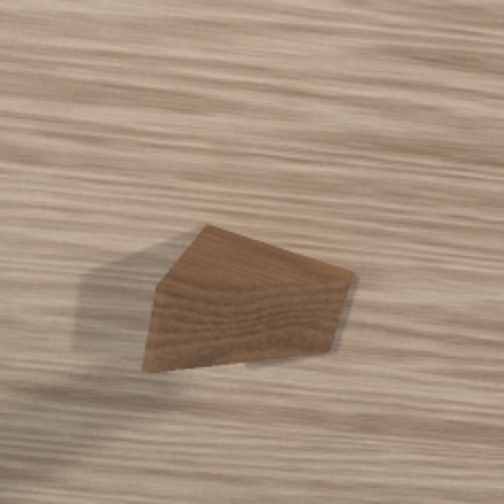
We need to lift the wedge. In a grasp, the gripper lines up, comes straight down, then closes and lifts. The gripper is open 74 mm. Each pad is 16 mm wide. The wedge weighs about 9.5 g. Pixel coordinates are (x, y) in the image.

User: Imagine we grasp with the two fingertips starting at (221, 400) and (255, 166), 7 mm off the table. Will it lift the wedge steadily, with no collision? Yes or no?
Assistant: Yes
